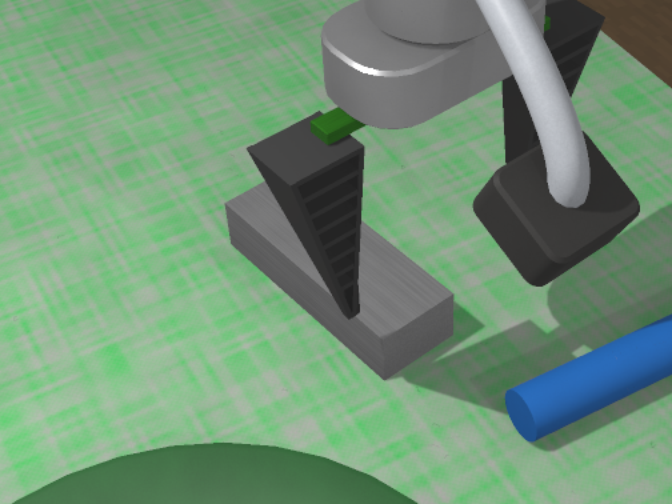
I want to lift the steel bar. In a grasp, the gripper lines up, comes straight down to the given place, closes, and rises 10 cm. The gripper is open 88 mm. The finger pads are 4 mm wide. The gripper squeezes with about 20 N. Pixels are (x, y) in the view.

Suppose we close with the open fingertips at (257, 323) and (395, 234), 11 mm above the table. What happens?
It's held firmly, and lifts cleanly.
